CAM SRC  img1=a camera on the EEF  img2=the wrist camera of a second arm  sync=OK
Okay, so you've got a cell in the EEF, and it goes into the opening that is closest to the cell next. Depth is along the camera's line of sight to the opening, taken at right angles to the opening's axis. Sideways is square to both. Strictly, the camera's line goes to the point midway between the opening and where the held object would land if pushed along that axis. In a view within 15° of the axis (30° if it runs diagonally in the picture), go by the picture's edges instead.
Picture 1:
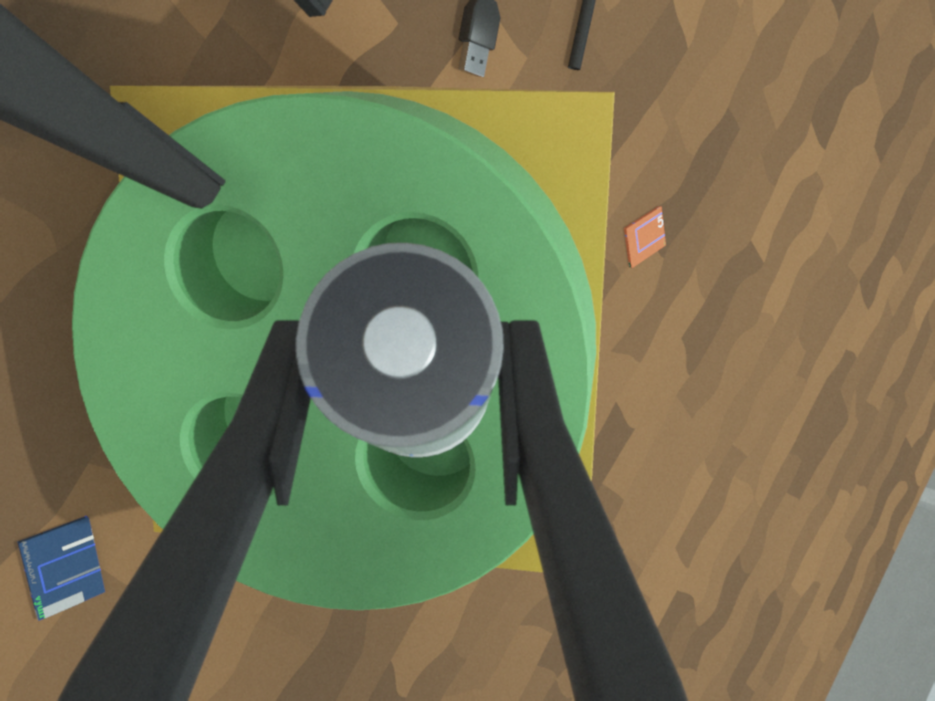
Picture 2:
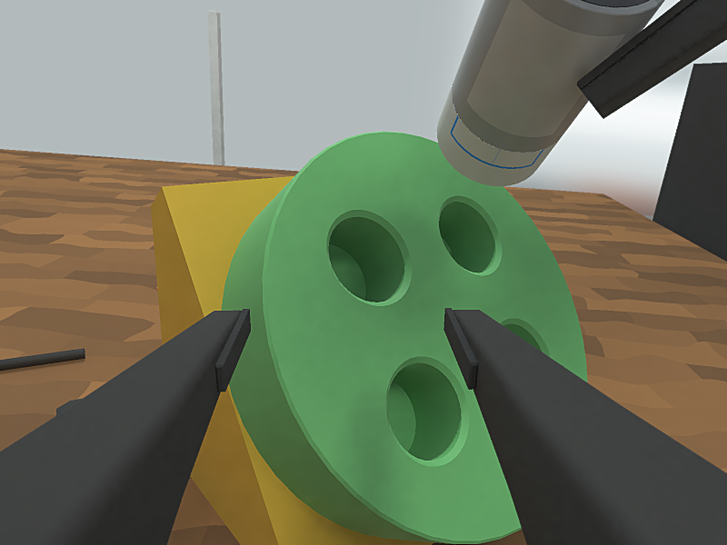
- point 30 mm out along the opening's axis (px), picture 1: (386, 302)
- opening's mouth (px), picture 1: (413, 277)
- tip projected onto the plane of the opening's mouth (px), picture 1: (462, 319)
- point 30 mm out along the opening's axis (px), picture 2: (423, 223)
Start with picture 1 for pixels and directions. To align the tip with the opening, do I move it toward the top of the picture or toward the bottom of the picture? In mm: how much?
up, 11.7 mm
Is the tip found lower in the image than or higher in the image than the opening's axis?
lower
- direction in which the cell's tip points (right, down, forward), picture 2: [-0.12, 0.36, 0.92]
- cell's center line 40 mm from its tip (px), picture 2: (548, 34)
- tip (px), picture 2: (490, 139)
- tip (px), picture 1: (417, 383)
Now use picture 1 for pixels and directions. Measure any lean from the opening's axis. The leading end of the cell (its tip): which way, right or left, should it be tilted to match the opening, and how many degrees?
Right, 9°
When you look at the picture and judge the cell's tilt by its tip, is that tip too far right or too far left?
The tip is too far left.
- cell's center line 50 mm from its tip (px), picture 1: (403, 352)
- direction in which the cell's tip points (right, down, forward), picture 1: [0.00, 0.14, 0.99]
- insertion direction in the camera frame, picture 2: [-0.56, 0.33, 0.76]
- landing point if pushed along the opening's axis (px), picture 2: (381, 217)
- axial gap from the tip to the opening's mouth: 57.0 mm
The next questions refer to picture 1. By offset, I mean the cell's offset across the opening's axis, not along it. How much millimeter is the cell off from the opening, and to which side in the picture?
14.0 mm to the right
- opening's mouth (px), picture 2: (371, 256)
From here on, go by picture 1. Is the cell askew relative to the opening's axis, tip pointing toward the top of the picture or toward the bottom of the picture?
down
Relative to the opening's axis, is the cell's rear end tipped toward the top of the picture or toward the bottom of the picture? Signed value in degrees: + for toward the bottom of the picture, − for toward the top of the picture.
-25
